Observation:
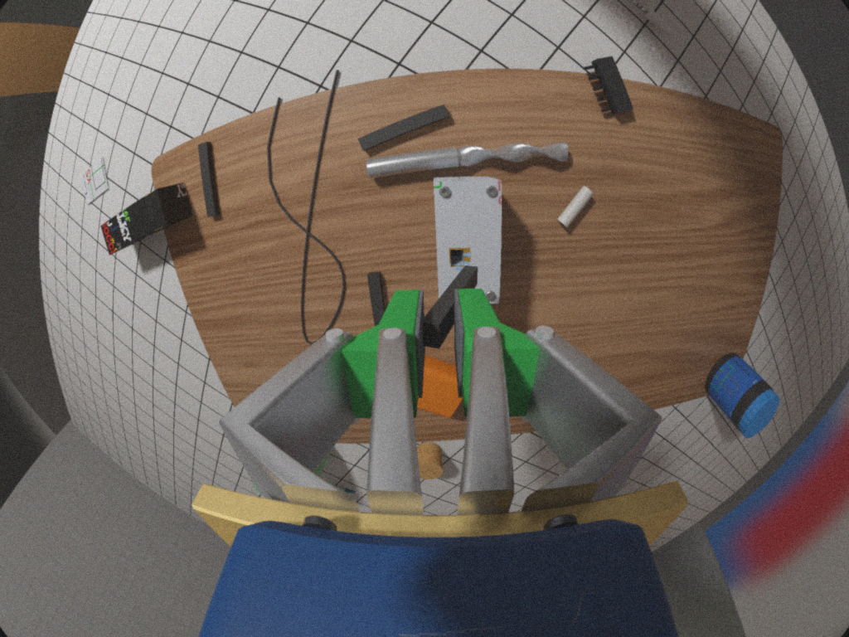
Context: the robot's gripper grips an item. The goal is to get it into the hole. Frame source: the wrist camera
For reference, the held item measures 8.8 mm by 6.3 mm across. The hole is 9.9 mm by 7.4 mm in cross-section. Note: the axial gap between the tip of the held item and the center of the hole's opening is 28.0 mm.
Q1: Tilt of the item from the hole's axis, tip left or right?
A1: right
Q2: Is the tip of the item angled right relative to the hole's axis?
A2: yes
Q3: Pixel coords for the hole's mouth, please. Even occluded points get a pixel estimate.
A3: x=457, y=258
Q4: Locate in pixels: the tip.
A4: x=471, y=274
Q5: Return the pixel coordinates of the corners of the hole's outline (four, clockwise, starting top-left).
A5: x=450, y=249, x=463, y=249, x=463, y=266, x=450, y=267
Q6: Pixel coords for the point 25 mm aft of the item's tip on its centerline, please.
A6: x=457, y=294
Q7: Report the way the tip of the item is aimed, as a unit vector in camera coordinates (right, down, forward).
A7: [0.34, -0.44, 0.83]
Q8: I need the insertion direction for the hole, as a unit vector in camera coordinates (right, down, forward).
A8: [0.03, -0.46, 0.89]
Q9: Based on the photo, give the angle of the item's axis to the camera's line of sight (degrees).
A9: 23
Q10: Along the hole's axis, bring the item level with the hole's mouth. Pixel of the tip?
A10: x=466, y=257
